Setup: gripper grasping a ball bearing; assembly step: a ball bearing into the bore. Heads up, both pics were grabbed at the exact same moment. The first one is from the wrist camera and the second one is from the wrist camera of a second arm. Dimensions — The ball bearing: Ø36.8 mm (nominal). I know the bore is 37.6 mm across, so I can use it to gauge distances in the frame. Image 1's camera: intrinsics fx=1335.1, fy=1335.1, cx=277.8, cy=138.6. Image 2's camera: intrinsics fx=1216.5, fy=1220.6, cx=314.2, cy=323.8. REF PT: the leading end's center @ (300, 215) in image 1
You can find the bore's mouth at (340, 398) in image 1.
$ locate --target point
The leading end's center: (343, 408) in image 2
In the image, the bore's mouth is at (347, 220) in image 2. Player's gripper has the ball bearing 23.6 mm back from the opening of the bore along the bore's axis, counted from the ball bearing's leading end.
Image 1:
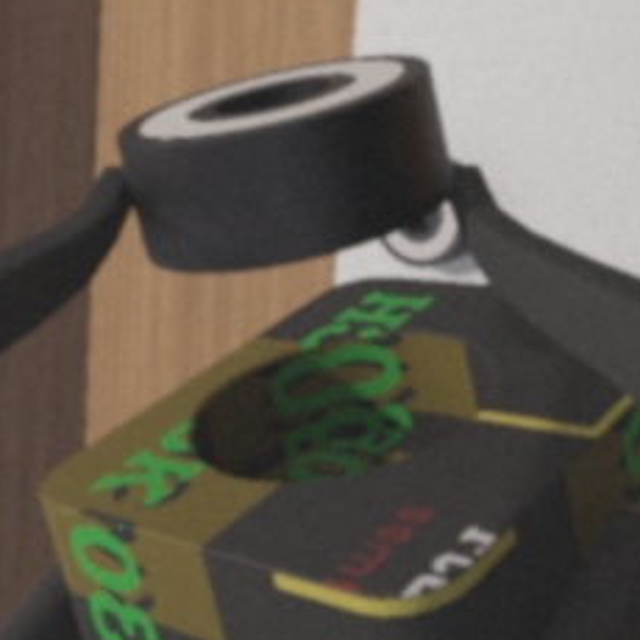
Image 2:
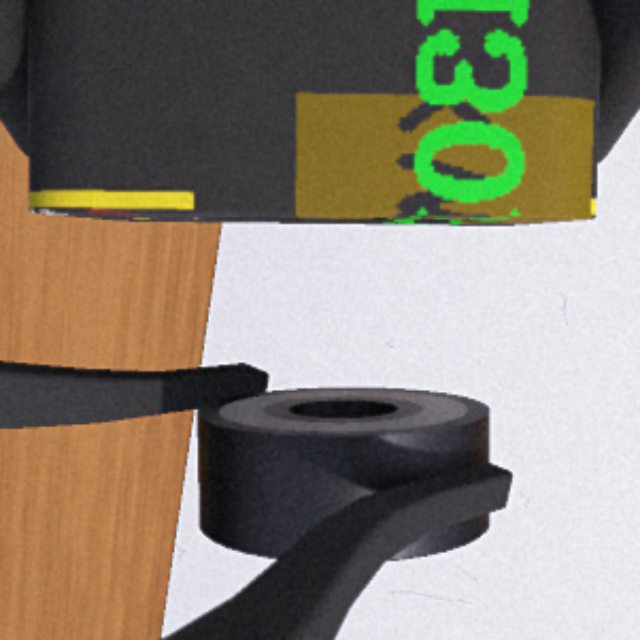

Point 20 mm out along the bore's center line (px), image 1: (304, 244)
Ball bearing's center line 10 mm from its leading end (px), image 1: (280, 134)
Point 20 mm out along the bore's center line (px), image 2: (345, 380)
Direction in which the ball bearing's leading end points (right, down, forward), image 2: [-0.01, -1.00, -0.10]
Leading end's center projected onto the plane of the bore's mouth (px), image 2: (345, 220)
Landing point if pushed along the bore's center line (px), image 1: (343, 397)
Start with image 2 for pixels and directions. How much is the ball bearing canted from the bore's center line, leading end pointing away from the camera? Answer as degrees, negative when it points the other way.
-2
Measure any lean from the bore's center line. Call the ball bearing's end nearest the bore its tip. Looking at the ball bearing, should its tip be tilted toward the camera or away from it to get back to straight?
away
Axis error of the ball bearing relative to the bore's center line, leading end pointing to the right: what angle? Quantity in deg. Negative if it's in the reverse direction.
-1
